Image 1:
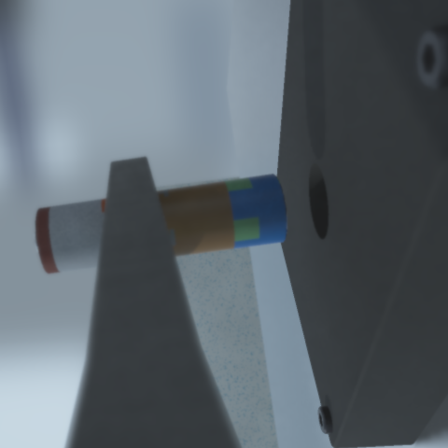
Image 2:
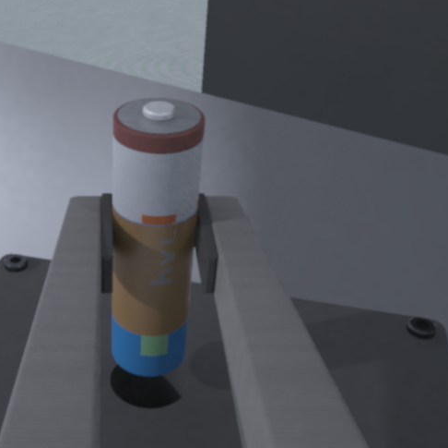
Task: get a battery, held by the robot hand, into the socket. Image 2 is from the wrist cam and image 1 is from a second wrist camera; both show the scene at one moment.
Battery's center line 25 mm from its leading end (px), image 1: (158, 224)
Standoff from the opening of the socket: 0.0078 m
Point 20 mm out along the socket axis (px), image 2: (151, 299)
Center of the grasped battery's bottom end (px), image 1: (278, 207)
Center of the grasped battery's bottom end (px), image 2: (148, 350)
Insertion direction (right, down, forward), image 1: [0.98, -0.11, -0.14]
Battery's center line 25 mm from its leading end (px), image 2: (153, 246)

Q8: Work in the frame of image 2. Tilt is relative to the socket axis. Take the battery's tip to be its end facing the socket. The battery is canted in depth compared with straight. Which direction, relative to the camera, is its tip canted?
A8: Away from the camera

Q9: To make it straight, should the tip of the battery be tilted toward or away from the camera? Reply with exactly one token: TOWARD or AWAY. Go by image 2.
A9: TOWARD
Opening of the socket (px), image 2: (148, 380)

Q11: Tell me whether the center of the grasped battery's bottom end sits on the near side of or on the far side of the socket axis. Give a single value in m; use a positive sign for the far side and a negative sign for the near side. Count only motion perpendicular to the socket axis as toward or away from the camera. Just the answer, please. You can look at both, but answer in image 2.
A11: -0.0002
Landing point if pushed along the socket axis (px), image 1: (318, 203)
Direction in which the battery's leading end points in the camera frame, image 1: [0.99, -0.14, -0.10]
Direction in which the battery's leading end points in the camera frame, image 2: [0.00, 0.83, 0.56]
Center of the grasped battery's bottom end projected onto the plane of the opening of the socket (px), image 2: (147, 380)

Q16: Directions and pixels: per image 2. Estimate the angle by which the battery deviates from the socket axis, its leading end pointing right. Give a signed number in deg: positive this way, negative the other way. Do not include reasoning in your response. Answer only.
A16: 0

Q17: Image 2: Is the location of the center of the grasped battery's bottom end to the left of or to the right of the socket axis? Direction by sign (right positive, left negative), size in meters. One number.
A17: -0.0003
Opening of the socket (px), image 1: (318, 201)
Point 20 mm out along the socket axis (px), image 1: (219, 212)
